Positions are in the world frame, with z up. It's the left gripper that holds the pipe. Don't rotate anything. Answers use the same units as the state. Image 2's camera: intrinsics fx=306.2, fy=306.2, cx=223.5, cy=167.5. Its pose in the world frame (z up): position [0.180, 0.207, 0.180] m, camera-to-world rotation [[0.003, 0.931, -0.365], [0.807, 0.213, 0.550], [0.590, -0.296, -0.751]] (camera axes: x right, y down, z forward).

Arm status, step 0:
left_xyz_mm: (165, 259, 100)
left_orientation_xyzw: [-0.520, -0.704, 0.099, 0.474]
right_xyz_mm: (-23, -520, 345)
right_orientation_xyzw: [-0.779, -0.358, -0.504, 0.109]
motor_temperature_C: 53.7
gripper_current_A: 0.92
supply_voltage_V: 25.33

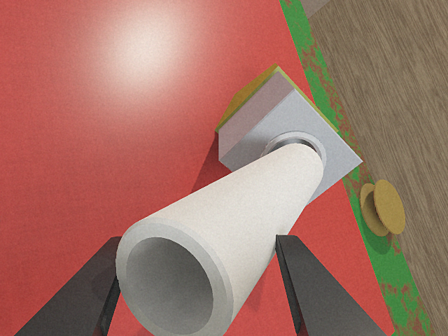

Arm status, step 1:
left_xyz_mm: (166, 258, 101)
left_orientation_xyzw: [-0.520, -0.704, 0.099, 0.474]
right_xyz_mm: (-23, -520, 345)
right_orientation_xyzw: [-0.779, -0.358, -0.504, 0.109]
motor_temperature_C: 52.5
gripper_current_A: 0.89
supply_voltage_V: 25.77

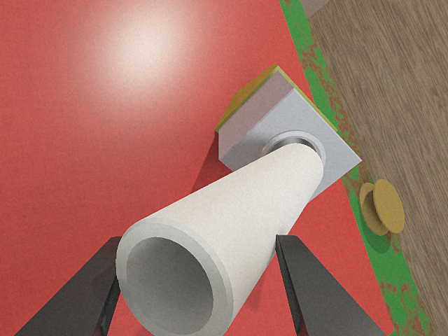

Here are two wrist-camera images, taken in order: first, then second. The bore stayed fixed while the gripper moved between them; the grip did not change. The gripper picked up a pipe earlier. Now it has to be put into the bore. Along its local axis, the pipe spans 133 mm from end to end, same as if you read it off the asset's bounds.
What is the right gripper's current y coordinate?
-520 mm
